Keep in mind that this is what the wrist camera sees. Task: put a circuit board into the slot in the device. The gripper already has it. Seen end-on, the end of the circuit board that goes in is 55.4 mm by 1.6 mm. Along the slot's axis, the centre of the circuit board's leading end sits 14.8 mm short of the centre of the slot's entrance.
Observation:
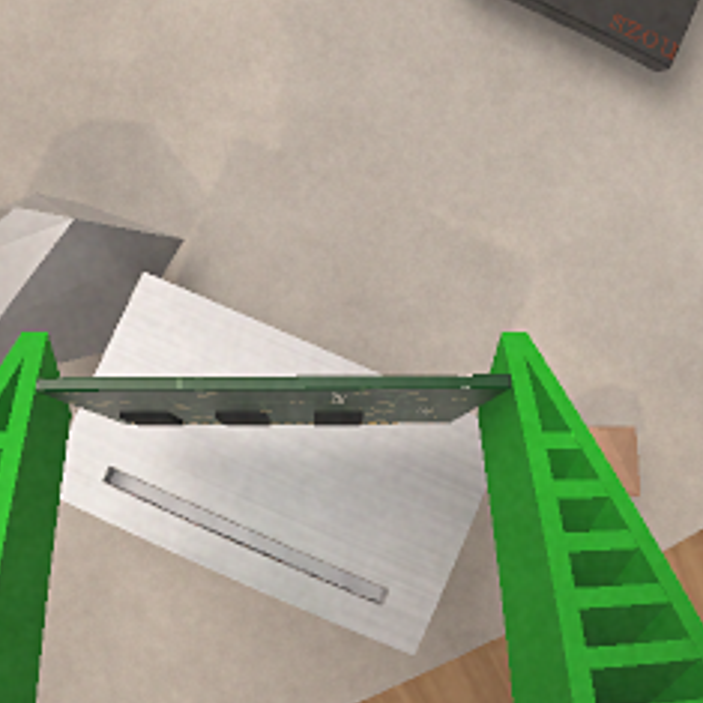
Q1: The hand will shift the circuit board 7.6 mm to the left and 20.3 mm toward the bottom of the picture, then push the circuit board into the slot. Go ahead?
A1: Not yet. Swing the circuit board's tail end 3.1° to the right, pivoting on its leading end. Roll it 23.8° clockwise, as seen from its tail end. Then make that move, and slide it straight in.
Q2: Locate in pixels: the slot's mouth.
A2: (244, 537)
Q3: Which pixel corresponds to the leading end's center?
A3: (287, 420)
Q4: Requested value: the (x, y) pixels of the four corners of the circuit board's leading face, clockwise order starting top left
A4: (131, 415), (444, 414), (445, 423), (131, 425)
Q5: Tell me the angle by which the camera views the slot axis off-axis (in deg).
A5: 2.6°
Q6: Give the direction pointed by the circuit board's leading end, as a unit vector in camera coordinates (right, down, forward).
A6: [0.05, 0.14, 0.99]
